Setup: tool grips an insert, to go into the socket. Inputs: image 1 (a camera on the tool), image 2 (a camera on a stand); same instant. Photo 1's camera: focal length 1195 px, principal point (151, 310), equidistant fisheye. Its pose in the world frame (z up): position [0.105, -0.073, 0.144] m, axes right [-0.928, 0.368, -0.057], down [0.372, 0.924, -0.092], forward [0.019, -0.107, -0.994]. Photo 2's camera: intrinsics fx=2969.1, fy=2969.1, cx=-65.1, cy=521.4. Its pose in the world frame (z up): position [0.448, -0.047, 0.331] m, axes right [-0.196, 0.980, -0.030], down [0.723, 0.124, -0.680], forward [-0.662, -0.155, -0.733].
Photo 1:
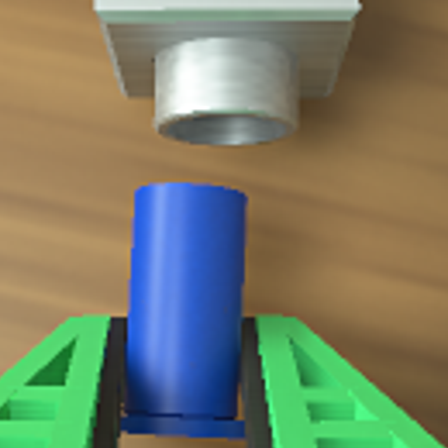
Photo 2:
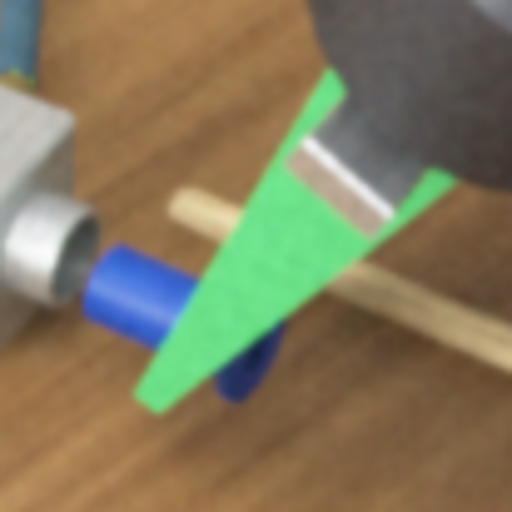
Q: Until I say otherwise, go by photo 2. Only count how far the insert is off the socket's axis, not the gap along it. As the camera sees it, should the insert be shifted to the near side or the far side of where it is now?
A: the far side
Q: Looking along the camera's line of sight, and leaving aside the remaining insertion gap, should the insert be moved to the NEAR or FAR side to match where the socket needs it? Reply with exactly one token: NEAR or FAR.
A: FAR
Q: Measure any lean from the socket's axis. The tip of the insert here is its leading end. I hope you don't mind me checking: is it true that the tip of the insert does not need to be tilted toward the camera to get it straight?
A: No
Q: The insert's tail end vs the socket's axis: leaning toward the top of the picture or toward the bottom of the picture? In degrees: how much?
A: 2 deg down
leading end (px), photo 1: (191, 194)
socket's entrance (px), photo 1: (226, 130)
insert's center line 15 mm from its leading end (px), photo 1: (184, 321)
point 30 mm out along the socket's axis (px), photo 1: (227, 381)
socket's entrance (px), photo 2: (77, 258)
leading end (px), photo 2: (107, 283)
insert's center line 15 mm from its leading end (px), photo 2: (186, 318)
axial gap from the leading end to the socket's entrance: 8.2 mm
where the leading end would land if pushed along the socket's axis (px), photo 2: (63, 265)
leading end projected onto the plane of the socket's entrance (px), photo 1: (191, 126)
